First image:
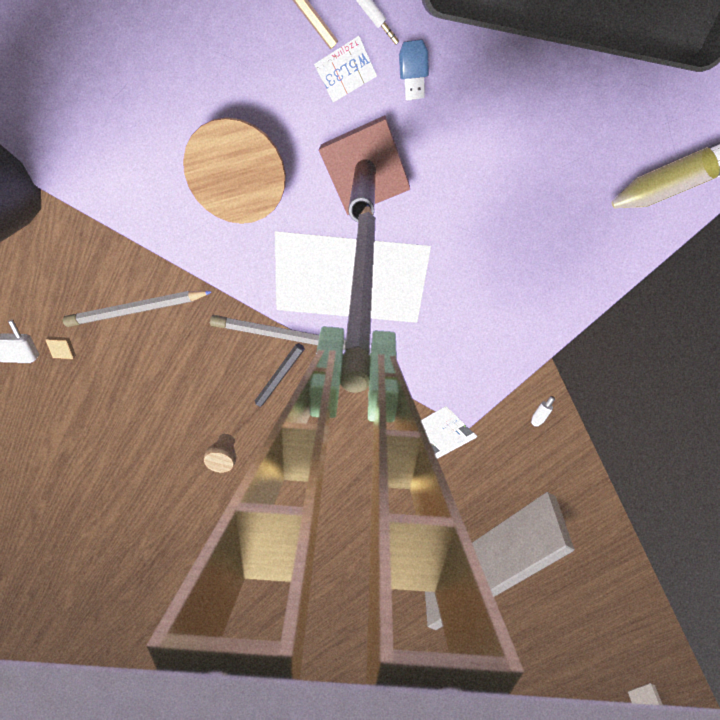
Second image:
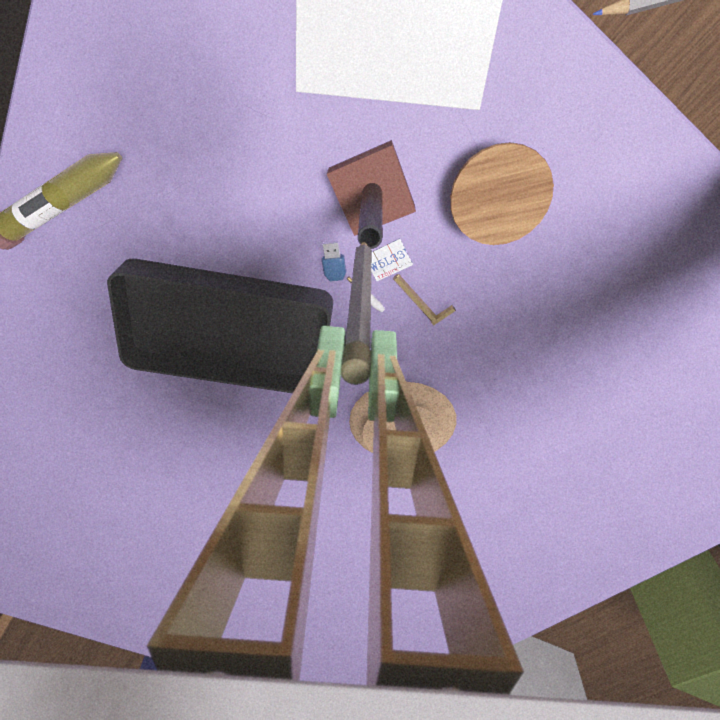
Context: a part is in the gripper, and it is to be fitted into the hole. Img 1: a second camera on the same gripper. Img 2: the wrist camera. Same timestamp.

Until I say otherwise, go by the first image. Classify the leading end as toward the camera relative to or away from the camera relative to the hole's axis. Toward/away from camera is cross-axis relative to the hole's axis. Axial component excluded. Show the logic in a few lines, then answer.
The first image: leading end at [367, 205], hole at [361, 210]
The second image: leading end at [363, 242], hole at [370, 237]
Let g be the gap along the axis, d the offset away from the first image's camera, and s the offset to the right in the first image
s ≈ 3.2 mm
In the first image it looks -3.0 mm out along the axis: 0.33 g + 0.94 d - 0.02 s = -3.0
In the second image it looks 2.9 mm out along the axis: 0.38 g - 0.92 d - 0.04 s = 2.9
Solving: g = 0.2 mm, d = -3.2 mm
Final answer: Toward
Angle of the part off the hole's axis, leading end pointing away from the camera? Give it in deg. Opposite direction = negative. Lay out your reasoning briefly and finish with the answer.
Leading end at [367, 205]
50 mm back along its center line: [364, 251]
If it were straight, that would be at [365, 242]
The difference has a component of 9.4 px away from the camera
At about 2.04 px/mm, that's 9.4 / 2.04 = 4.6 mm
Its tail end leans asin(4.6 / 50) = 5° that way, so its leading end points toward the camera
Final answer: -5
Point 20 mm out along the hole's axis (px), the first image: [360, 224]
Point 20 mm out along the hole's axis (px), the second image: [369, 252]
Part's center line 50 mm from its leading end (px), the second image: [361, 274]
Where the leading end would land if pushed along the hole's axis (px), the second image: [363, 242]
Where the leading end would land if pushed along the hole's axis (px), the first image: [367, 205]
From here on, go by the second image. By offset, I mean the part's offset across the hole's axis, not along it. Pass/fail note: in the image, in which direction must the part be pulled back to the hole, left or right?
Right
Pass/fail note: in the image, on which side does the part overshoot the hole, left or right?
Left
